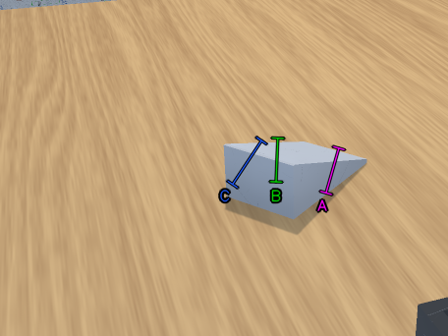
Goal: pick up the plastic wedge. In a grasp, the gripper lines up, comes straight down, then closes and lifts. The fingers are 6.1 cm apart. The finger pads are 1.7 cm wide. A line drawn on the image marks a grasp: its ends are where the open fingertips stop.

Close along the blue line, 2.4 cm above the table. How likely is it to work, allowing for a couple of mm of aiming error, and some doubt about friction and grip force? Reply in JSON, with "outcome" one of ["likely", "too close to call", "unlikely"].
{"outcome": "unlikely"}
